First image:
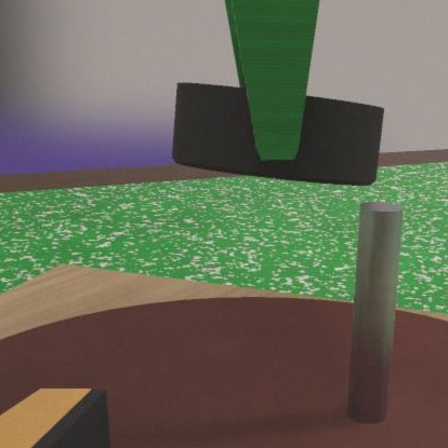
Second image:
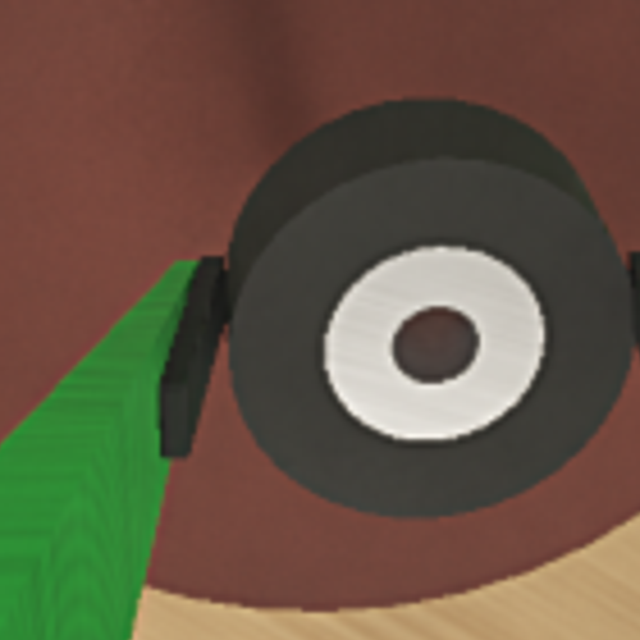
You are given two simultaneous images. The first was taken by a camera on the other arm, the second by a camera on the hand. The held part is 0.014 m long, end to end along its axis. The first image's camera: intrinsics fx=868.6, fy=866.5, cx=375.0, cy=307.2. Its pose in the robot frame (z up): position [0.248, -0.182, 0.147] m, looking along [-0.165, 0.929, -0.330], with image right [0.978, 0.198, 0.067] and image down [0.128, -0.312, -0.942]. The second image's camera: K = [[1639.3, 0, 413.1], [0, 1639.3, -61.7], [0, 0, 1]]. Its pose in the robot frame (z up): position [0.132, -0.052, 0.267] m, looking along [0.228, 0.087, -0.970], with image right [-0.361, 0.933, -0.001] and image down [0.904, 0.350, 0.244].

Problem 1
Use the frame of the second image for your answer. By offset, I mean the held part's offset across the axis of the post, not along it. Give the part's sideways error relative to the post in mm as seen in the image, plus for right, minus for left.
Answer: +11.2 mm
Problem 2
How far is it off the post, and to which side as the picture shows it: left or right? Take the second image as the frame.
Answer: 11.2 mm to the right
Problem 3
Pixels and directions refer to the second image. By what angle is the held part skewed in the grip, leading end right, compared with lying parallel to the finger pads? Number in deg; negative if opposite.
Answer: -8
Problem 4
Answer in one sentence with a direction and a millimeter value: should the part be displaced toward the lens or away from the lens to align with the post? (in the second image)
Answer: It should be displaced 19.3 mm away from the lens.
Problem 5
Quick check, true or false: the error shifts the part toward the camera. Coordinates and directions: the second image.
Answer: True
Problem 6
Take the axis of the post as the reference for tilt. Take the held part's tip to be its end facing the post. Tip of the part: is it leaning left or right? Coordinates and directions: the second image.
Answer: Left.
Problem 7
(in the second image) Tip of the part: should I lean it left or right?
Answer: Right.
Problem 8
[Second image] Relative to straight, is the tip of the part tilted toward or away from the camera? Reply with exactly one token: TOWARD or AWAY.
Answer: TOWARD
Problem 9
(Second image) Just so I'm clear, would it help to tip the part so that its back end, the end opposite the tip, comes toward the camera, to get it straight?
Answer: Yes
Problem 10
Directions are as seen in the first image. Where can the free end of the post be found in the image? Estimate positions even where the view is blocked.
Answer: (381,206)
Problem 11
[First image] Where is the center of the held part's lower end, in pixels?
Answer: (274,173)
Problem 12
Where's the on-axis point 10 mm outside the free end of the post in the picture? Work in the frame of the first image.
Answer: (385,150)
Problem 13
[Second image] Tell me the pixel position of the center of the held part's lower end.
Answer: (415,268)
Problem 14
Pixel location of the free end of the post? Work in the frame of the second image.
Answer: (293,417)
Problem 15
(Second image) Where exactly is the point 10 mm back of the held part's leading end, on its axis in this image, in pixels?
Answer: (429,321)
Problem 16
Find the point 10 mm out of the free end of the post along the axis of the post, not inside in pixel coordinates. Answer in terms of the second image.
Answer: (286,470)
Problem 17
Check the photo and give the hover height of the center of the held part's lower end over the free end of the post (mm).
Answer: 2.9
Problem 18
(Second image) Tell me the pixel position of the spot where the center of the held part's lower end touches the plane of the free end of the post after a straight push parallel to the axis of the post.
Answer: (415,255)
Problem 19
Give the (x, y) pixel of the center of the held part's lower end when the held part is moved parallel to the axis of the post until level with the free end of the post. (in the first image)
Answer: (274,188)
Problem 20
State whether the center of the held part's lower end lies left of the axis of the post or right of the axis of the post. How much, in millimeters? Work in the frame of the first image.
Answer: 19.8 mm left
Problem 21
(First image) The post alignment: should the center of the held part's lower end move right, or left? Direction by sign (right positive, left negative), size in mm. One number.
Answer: 19.8
